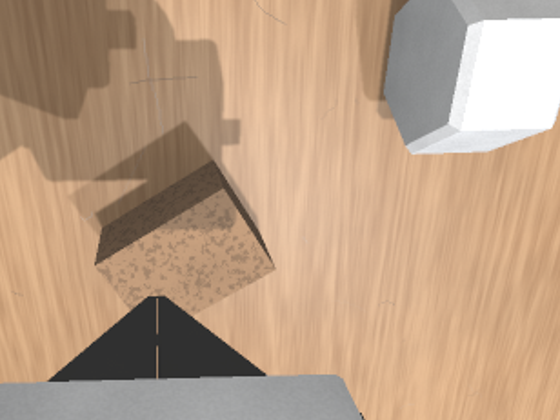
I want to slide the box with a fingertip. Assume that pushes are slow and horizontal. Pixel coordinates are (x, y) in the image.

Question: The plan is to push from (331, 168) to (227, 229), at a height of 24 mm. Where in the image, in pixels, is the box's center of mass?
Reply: (183, 247)

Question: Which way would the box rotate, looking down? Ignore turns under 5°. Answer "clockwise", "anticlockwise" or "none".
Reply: none
